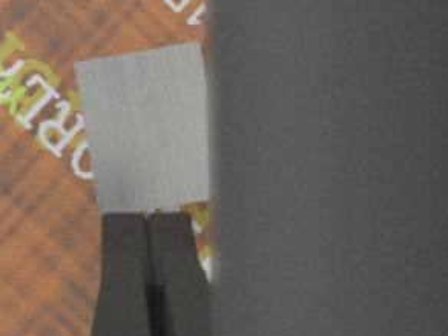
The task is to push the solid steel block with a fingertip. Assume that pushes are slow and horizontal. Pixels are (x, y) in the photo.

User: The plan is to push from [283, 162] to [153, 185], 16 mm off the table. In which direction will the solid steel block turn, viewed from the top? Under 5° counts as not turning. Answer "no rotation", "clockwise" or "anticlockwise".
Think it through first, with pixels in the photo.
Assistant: In the photo, it goes mostly left.
The center of mass is at [147, 128].
The push's line passes below the center of mass.
Pushing left, below the center of mass, turns it clockwise.
Answer: clockwise
